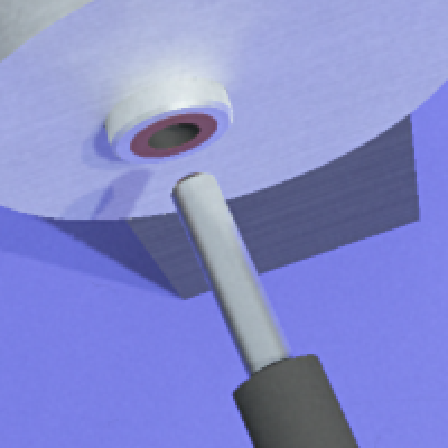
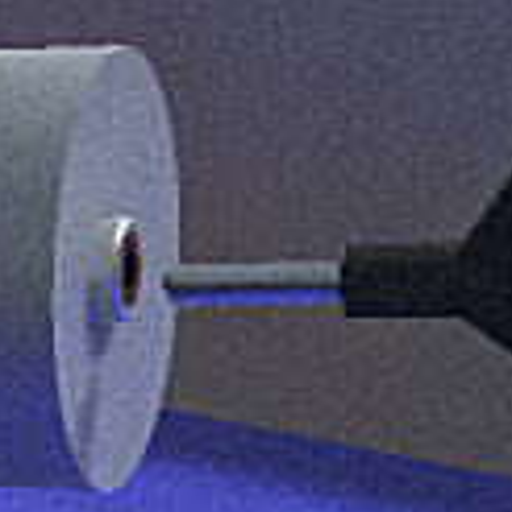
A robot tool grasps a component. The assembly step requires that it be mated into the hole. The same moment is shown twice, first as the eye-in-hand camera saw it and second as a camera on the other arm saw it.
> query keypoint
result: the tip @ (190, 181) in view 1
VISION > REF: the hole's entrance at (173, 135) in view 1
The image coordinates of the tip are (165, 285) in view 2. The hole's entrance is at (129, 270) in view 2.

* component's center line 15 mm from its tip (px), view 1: (260, 342)
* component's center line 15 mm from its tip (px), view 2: (315, 282)
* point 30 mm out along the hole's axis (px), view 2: (429, 272)
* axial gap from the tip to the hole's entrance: 0.37 cm
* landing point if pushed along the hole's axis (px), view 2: (130, 285)
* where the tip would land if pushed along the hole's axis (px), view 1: (178, 142)
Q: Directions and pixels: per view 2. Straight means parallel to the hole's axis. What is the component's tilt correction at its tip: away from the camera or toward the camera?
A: The tip needs 6.2° away from the camera.
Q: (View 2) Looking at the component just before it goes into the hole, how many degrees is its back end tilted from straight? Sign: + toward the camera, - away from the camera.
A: -6.2°
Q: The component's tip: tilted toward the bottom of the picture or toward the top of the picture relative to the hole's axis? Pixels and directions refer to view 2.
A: down
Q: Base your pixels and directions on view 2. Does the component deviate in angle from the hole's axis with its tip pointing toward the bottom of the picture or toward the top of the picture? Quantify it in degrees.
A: 1.6° down
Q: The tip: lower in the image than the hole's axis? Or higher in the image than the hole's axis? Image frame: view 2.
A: lower
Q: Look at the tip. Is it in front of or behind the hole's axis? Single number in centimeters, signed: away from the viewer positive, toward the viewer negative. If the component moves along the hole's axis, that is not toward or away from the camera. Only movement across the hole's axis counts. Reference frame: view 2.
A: +0.04
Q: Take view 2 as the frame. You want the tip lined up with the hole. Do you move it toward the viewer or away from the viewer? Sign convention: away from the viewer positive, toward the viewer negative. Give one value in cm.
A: -0.04
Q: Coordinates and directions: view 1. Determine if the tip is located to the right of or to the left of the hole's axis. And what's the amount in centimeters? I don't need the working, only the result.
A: 0.02 cm right
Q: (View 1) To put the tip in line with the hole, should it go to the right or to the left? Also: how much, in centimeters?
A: 0.02 cm left
